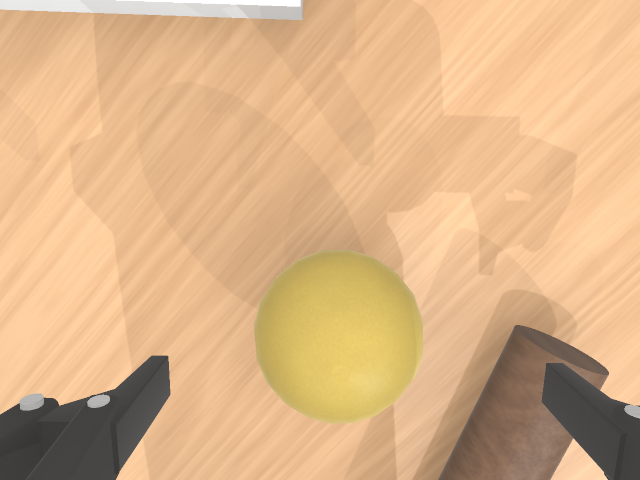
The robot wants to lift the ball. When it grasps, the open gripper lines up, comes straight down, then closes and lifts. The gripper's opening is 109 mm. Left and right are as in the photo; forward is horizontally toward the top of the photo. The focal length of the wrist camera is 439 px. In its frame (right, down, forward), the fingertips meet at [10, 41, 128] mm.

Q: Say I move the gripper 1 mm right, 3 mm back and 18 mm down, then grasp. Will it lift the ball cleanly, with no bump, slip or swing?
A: Yes.

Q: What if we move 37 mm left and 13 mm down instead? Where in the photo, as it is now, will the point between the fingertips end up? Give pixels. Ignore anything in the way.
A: [238, 357]
